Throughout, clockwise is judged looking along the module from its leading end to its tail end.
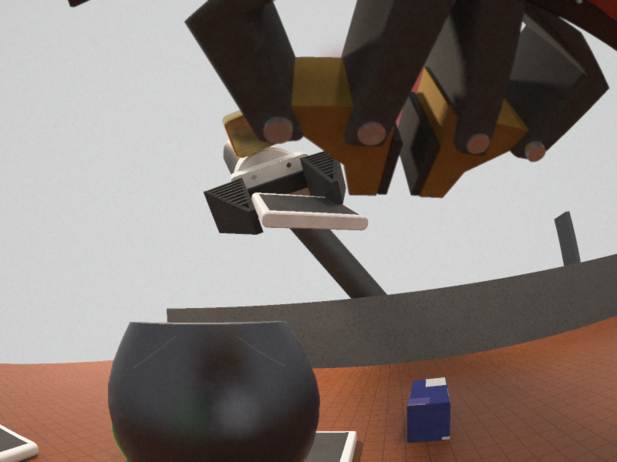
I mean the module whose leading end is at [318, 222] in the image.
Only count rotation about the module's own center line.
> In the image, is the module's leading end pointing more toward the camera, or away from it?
Toward
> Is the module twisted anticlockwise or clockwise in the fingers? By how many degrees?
Clockwise, 23°
